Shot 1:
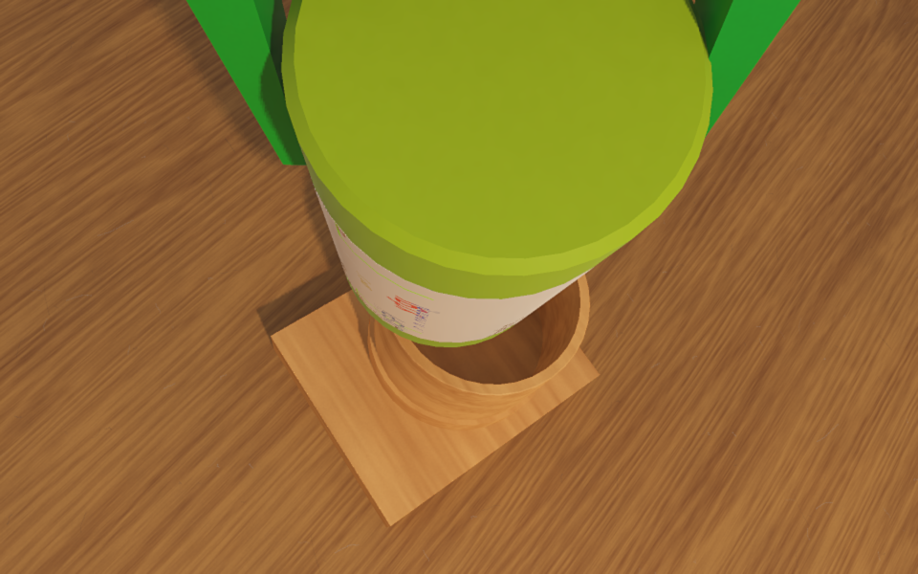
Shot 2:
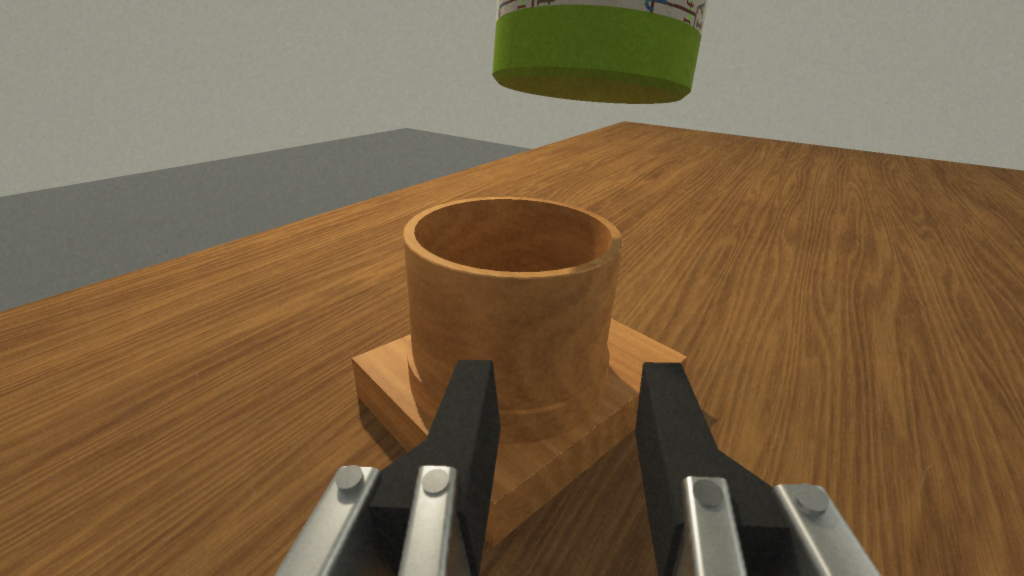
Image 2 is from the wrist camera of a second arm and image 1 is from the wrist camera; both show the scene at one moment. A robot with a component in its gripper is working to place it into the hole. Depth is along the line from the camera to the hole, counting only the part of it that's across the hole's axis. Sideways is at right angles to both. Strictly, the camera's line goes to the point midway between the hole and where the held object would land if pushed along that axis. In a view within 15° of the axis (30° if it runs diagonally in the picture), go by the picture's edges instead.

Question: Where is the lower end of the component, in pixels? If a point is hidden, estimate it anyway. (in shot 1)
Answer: x=447, y=242
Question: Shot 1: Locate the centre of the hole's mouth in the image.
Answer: x=489, y=290
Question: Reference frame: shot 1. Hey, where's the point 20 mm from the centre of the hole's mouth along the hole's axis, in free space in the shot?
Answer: x=501, y=270
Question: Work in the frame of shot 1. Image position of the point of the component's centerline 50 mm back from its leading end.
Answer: x=463, y=190
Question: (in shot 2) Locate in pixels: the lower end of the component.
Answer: x=588, y=91
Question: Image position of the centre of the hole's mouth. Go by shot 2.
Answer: x=513, y=228
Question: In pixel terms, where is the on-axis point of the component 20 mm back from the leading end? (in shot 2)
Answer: x=597, y=24
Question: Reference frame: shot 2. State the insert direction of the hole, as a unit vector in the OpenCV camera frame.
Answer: [-0.04, 0.88, 0.47]
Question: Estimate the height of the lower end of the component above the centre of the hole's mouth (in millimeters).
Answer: 46.6 mm
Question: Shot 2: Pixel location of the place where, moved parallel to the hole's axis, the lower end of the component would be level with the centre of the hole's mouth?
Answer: x=574, y=225
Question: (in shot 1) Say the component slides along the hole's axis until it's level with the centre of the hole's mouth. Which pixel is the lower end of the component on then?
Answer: x=426, y=294
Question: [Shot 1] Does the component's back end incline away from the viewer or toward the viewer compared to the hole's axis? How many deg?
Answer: toward, 12 degrees
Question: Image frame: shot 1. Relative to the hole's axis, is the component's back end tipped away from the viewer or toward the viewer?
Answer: toward
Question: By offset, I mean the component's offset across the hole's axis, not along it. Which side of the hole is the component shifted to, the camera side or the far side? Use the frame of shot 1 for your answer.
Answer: The camera side, 13.0 mm.
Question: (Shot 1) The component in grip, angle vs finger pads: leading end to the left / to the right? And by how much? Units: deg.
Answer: left, 5 degrees
